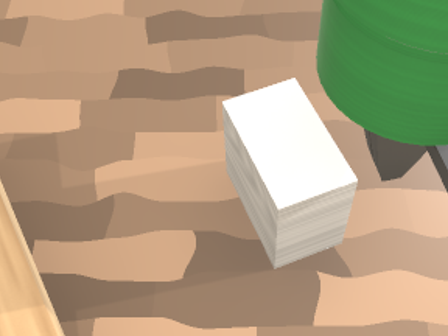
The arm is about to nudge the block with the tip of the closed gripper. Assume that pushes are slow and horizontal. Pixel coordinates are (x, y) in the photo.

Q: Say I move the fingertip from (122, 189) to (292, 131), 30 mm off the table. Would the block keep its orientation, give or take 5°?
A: No
